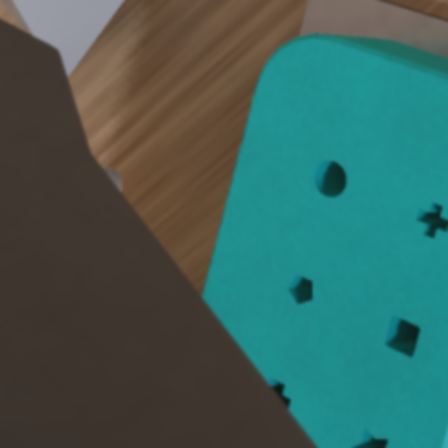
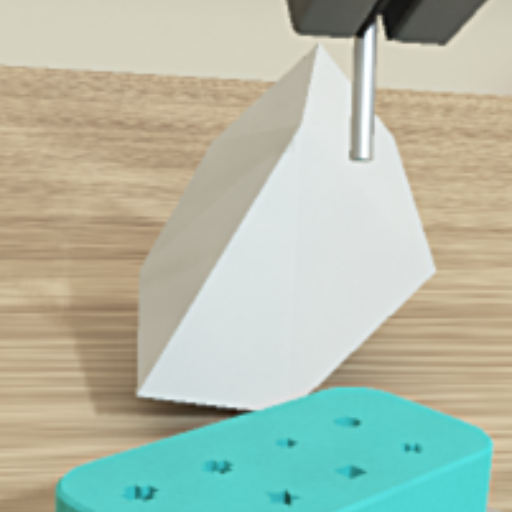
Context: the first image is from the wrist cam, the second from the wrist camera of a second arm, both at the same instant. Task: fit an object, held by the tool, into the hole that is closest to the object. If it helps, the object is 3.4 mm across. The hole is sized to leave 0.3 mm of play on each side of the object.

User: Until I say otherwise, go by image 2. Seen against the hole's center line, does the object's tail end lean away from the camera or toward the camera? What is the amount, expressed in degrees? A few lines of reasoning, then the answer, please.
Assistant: If it were straight, the object would be seen about 80° from end-on
It's seen about 94° from end-on
Its tail end leans 94 - 80 = 14° away from the camera, so its leading end points toward the camera
Answer: away, 14°
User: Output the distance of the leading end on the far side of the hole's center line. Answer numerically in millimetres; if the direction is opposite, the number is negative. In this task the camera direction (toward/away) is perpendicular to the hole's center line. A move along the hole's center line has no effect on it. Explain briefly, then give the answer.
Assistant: Image 2: leading end at [361, 161], hole at [347, 422]
Image 1: leading end at [111, 188], hole at [330, 178]
Let g be the gap along the axis, d the offset away from image 2's camera, and s the offset to the right in image 2
s ≈ -0.9 mm
In image 2 it looks 37.7 mm out along the axis: 0.93 g + 0.37 d = 37.7
In image 1 it looks -0.2 mm across the axis (down is positive): -0.95 d - 0.33 s = -0.2
Solving: g = 40.3 mm, d = 0.5 mm
Answer: 0.5
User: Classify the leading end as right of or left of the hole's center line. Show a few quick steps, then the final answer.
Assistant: Leading end at [361, 161], hole at [347, 422]
Gap along the axis ≈ 40.4 mm
Pushed straight in, it lands at [341, 420]
Its miss has a component of 6.1 px left
Scale that way ≈ 6.52 px/mm
Offset = 6.1 / 6.52 = 0.9 mm
Answer: left
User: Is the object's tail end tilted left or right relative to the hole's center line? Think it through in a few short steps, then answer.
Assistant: Leading end at [361, 161]
10 mm back along its center line: [363, 92]
If it were straight, that would be at [366, 92]
The difference has a component of 2.7 px left
At about 6.93 px/mm, that's 2.7 / 6.93 = 0.4 mm
Its tail end leans asin(0.4 / 10) = 2° that way, so its leading end points right
Answer: left
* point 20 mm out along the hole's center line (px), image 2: [357, 297]
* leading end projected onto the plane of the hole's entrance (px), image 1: [322, 177]
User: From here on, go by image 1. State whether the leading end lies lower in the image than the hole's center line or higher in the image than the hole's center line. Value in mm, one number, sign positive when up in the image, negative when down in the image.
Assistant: 0.2
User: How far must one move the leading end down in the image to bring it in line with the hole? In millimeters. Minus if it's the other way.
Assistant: 0.2
